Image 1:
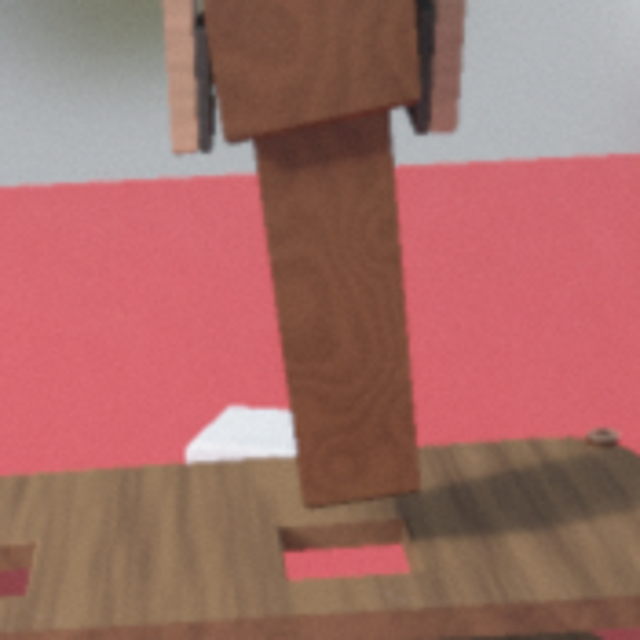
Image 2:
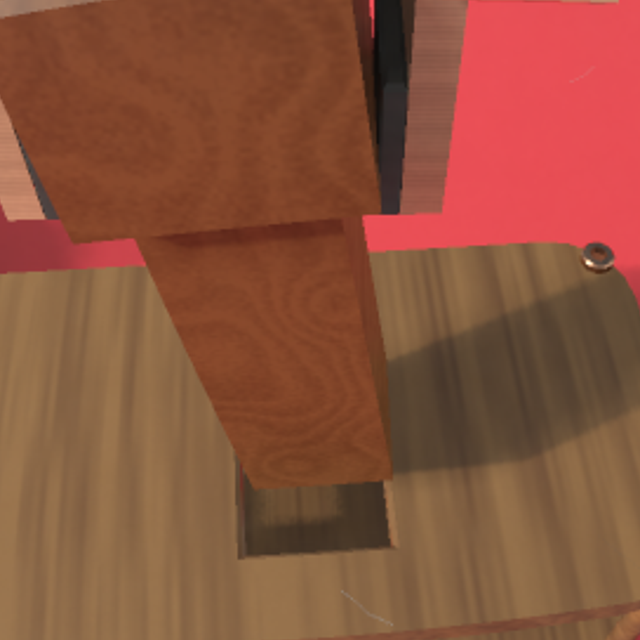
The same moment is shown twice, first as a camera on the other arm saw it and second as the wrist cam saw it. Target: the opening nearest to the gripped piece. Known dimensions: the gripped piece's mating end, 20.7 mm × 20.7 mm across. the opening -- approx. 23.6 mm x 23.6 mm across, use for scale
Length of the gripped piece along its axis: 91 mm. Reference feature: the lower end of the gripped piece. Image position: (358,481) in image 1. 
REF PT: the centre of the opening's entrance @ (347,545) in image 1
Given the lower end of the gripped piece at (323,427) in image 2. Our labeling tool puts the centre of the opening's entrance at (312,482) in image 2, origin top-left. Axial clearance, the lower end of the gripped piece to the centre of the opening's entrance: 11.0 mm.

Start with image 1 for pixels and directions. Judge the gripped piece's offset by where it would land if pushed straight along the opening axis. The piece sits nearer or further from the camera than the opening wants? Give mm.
Further, 4 mm.

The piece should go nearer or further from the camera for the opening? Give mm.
Nearer, 4 mm.

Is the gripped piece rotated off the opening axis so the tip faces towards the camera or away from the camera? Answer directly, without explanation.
away

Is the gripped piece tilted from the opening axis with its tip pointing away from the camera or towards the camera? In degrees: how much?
2° away

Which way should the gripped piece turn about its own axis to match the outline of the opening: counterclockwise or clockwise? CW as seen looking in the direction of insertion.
counterclockwise

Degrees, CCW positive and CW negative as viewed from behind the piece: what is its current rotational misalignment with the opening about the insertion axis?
-3°

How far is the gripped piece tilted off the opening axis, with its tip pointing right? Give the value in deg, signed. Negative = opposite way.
7

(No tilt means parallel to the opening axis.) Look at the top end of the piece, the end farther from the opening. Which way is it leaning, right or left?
Left
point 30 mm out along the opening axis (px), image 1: (350,387)
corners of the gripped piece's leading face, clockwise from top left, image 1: (307,469), (404,453), (414,493), (310,509)
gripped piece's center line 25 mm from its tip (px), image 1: (344,347)
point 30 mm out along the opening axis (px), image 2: (305,383)
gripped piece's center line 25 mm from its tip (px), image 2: (295,337)
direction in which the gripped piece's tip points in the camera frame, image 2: [0.08, 0.62, 0.78]
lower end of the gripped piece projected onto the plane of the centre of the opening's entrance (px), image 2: (325,460)
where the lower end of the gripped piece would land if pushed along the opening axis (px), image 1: (357,536)

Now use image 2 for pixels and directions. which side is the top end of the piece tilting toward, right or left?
left

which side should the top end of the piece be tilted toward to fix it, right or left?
right
